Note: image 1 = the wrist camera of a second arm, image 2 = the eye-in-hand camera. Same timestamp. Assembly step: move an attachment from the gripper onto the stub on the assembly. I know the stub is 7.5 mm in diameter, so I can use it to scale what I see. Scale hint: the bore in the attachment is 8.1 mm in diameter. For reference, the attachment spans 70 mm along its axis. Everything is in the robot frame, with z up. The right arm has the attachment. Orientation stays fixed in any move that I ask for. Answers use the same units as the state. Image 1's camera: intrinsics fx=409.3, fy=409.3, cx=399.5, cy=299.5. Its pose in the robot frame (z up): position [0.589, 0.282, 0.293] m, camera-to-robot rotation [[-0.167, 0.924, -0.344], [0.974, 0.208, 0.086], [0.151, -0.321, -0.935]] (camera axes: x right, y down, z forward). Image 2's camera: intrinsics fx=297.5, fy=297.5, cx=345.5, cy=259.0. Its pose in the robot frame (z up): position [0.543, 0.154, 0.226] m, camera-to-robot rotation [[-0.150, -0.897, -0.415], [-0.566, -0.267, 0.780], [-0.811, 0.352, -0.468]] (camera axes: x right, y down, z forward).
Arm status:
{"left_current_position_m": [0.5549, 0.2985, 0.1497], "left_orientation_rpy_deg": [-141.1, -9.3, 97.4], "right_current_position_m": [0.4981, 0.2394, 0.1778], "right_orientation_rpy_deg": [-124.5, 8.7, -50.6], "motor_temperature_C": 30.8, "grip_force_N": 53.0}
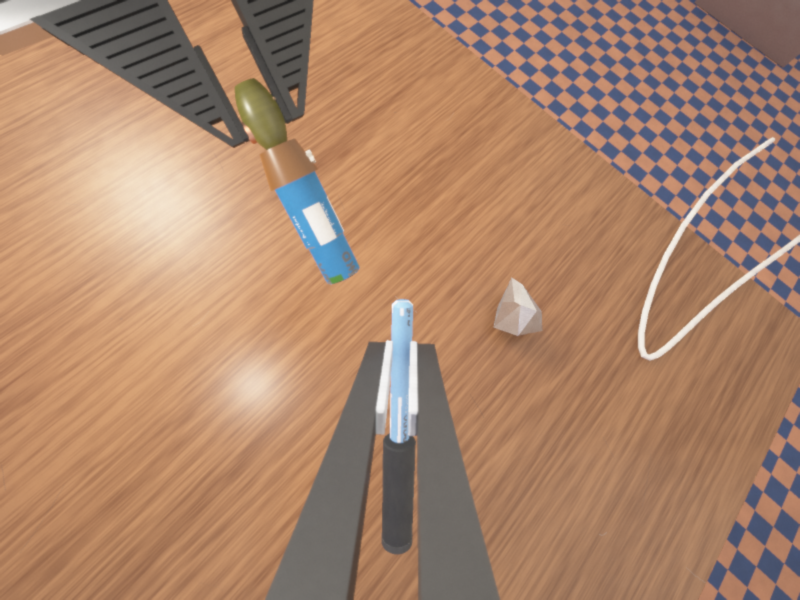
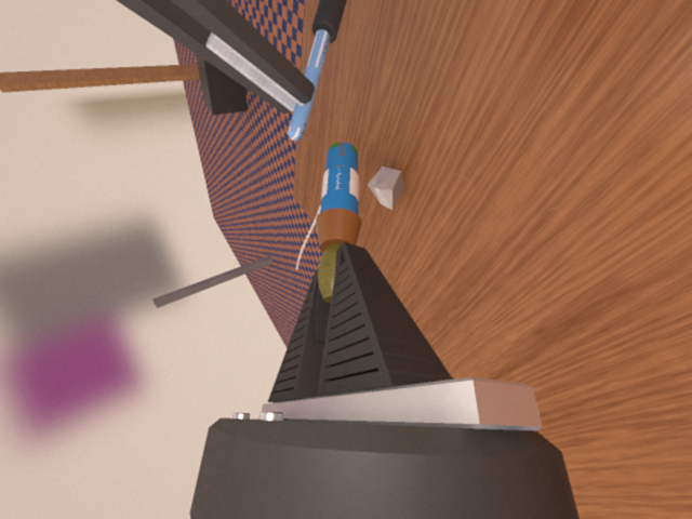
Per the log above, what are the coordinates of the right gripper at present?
[0.4981, 0.2394, 0.1778]
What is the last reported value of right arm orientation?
[-124.5, 8.7, -50.6]
